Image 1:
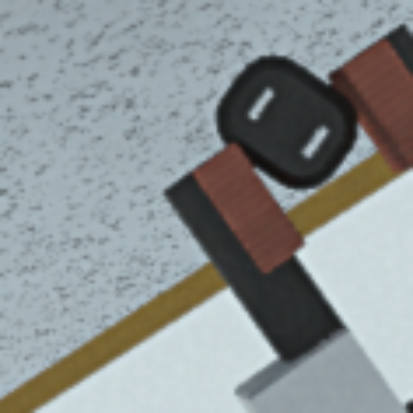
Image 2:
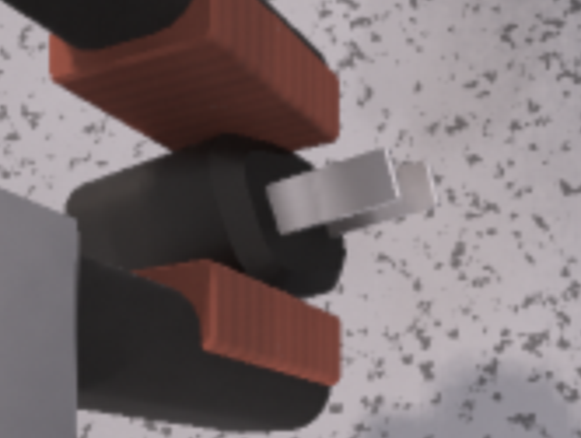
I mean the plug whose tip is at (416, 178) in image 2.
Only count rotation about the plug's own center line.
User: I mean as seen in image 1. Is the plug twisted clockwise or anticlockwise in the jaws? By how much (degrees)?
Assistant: 19.5 degrees anticlockwise

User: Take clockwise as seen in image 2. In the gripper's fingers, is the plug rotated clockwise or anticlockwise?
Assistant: Anticlockwise

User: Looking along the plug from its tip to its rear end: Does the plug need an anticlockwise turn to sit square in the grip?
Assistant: No

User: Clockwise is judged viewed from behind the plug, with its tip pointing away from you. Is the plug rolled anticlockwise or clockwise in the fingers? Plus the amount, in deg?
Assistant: 19.5 degrees clockwise

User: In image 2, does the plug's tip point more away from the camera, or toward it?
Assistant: Toward
